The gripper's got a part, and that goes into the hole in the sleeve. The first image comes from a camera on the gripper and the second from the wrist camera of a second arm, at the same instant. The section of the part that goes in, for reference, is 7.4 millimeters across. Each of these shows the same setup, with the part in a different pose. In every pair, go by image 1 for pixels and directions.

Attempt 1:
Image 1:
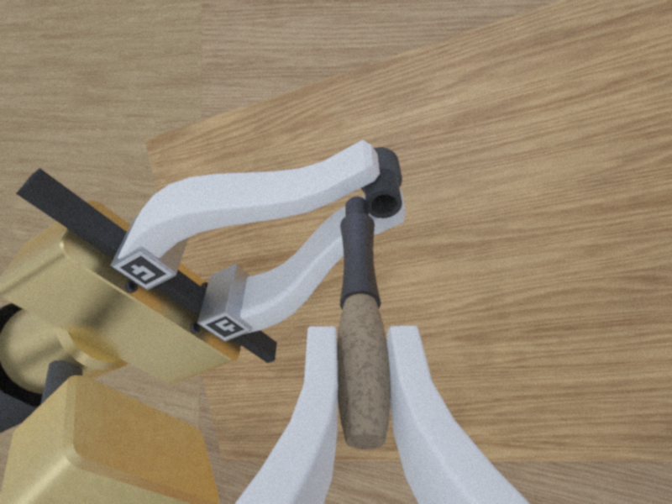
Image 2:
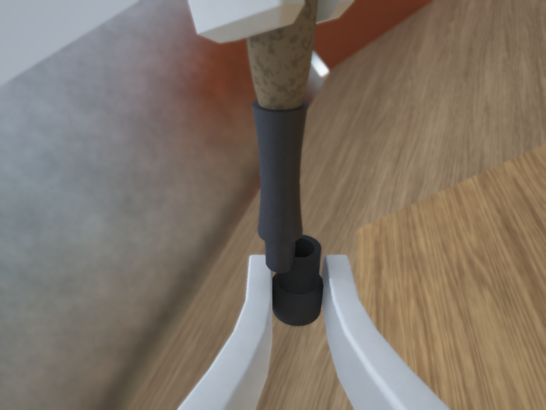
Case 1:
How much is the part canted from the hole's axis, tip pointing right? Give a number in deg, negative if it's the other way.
1.2

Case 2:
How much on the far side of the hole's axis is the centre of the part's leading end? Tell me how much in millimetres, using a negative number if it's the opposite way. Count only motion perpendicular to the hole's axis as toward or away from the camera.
-1.8

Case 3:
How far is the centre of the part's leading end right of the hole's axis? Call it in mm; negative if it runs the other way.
-8.8
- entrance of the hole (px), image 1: (384, 204)
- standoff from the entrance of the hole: 0.2 mm

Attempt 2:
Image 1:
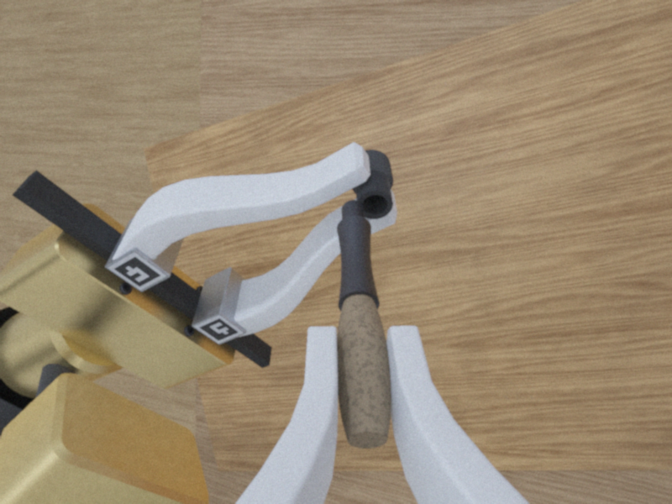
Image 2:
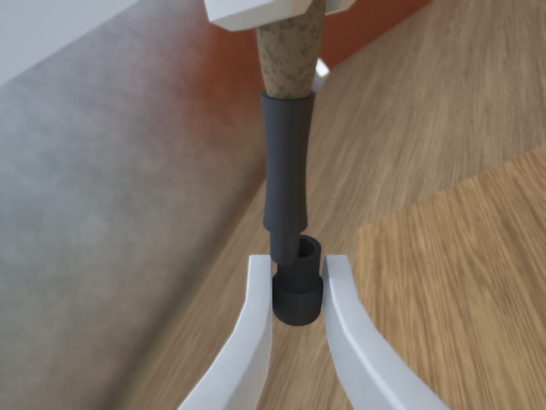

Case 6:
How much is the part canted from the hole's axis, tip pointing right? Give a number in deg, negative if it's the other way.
0.0

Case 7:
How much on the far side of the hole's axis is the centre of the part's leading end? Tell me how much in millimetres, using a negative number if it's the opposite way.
-1.1

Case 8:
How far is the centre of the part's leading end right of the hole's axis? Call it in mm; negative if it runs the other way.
-7.3
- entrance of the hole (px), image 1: (374, 205)
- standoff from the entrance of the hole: 1.6 mm
